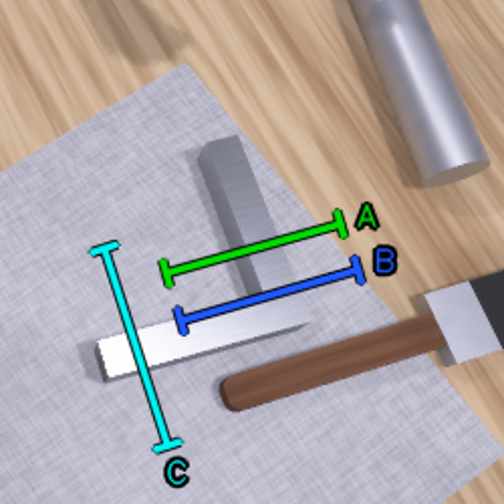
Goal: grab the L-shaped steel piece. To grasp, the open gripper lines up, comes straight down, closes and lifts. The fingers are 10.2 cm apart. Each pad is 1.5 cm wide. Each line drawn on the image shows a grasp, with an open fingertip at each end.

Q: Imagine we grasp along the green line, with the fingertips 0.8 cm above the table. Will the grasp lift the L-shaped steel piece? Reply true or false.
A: true
